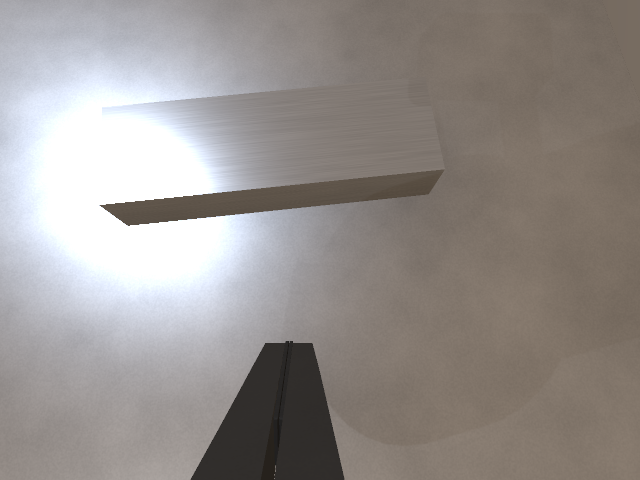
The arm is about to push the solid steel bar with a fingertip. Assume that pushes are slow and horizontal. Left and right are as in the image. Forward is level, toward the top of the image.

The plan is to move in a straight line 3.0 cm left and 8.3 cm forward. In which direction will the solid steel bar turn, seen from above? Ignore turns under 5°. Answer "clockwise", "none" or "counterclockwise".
clockwise
